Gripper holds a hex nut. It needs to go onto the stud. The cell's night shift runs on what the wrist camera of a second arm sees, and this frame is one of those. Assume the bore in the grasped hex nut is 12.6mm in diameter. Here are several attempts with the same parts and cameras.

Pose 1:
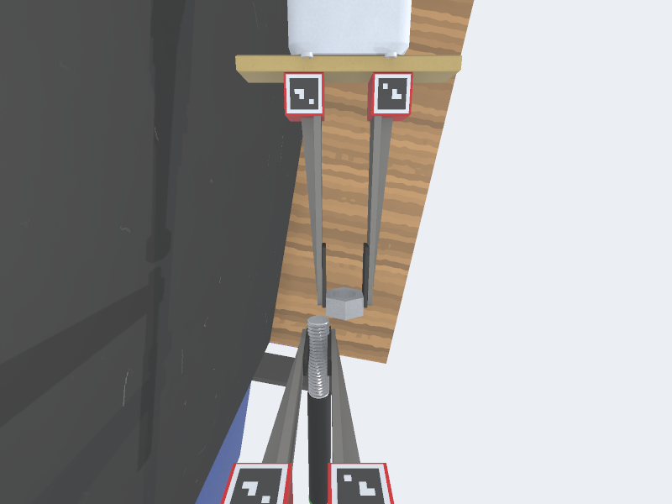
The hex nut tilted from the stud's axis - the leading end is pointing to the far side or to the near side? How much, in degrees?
0.0°
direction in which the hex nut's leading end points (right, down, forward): [0.00, 0.97, 0.23]

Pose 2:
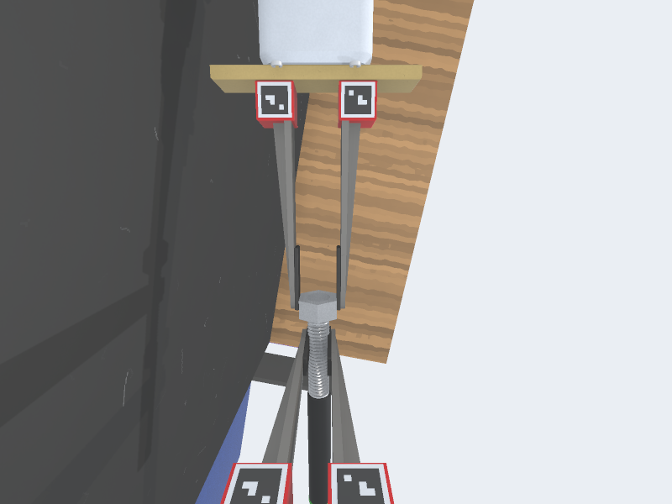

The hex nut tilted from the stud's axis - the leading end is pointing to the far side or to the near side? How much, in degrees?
0.1° to the far side
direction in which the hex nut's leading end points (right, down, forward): [0.00, 0.97, 0.23]

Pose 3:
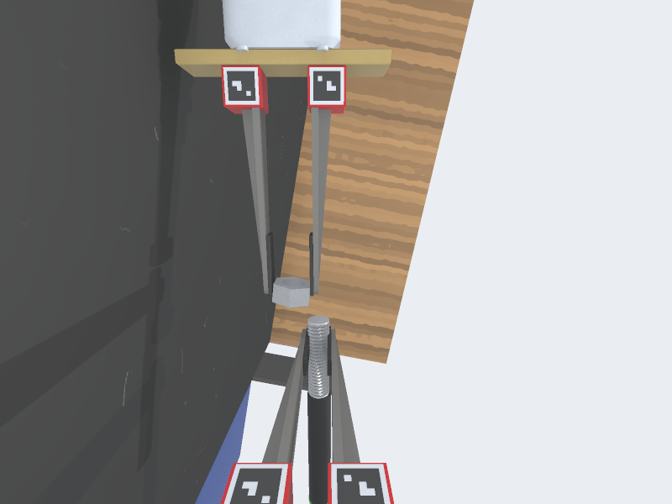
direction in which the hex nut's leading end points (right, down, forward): [-0.12, 0.97, 0.23]

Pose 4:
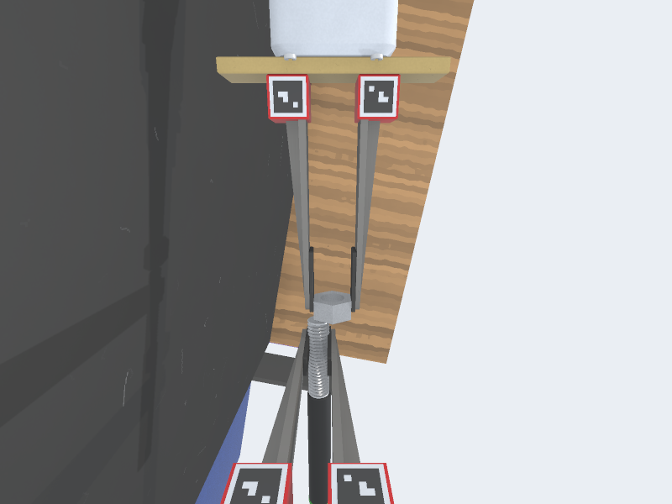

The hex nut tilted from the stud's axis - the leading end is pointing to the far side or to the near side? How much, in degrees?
0.0°
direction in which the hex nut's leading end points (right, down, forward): [0.00, 0.97, 0.23]

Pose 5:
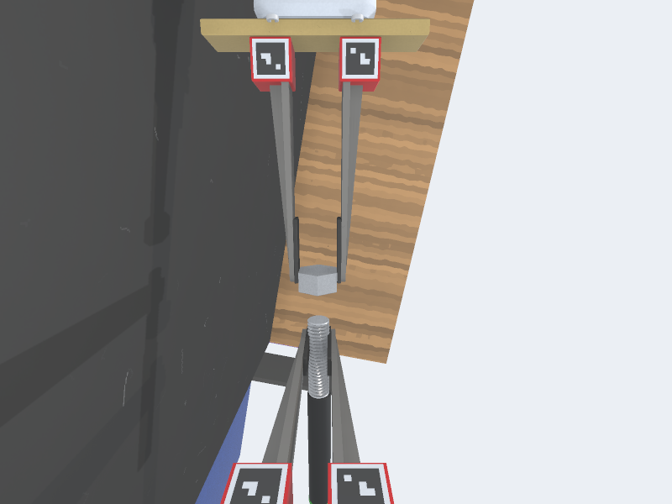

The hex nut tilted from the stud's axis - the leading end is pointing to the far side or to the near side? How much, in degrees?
0.0°
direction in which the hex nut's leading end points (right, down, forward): [0.00, 0.97, 0.23]

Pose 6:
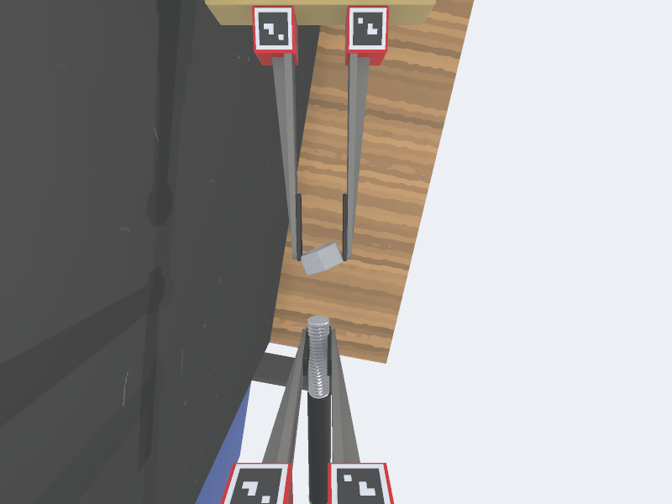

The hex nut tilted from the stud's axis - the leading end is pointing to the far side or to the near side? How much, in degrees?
6.1° to the near side
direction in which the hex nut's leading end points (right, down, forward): [0.37, 0.92, 0.13]

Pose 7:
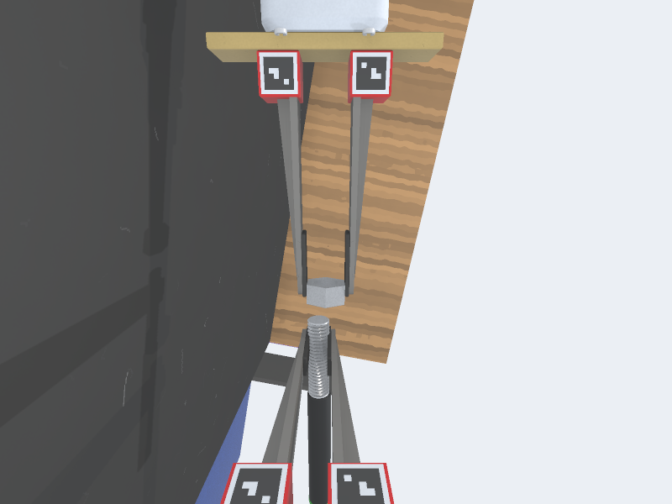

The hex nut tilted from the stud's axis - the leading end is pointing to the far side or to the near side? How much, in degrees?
2.7° to the near side
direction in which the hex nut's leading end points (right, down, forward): [-0.02, 0.98, 0.19]
